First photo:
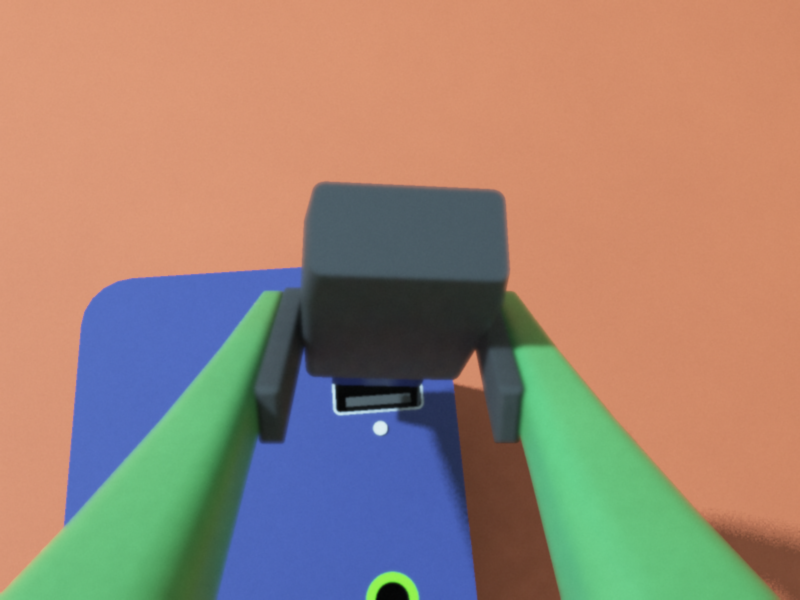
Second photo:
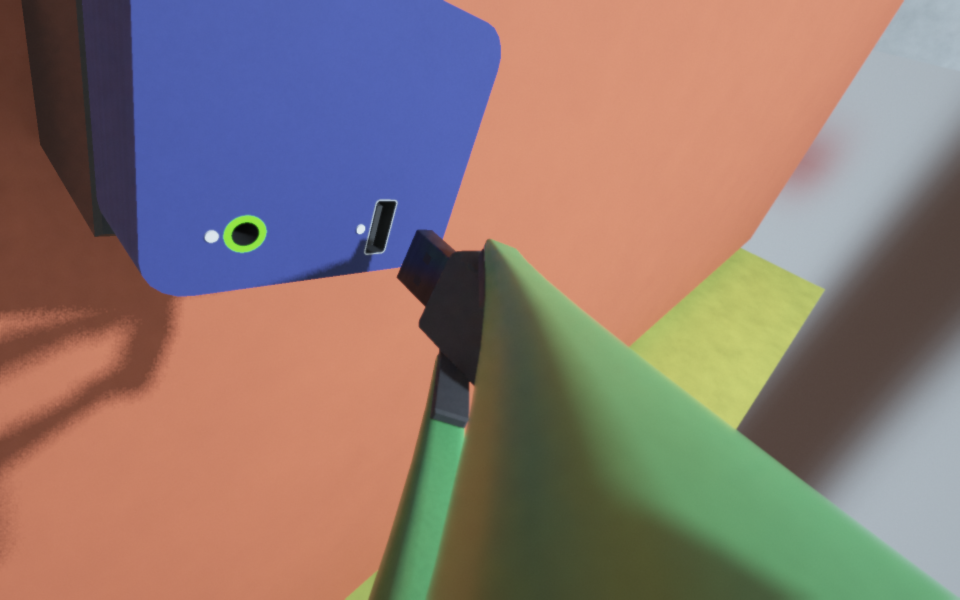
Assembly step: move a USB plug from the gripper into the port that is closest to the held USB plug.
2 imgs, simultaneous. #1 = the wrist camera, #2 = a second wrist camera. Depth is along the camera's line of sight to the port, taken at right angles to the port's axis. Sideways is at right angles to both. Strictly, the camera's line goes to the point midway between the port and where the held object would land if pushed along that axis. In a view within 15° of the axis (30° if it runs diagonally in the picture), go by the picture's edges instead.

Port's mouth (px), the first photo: [377, 392]
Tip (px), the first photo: [376, 369]
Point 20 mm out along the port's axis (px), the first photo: [375, 350]
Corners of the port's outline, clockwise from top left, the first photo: [334, 378], [418, 372], [422, 406], [335, 413]
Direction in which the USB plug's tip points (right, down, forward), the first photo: [-0.10, 0.37, 0.92]
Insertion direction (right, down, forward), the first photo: [-0.02, 0.38, 0.93]
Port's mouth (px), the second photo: [380, 227]
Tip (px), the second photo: [413, 253]
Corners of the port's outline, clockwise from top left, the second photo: [377, 200], [396, 201], [383, 251], [364, 253]
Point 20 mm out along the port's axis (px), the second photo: [439, 273]
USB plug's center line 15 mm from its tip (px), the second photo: [459, 297]
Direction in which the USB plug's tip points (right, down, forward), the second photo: [-0.66, -0.61, 0.45]
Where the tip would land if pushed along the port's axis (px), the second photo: [380, 227]
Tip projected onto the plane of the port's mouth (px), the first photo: [377, 392]

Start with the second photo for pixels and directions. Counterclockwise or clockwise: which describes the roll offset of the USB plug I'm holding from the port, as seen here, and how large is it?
Clockwise, 4°.

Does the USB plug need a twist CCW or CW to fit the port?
It needs a 4° twist CCW.

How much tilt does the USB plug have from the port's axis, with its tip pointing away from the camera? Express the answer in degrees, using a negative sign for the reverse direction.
-2

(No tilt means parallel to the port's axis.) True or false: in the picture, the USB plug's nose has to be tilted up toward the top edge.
False

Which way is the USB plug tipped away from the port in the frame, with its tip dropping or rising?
rising

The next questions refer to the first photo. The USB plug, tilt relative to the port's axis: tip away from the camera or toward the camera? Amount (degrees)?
1° away
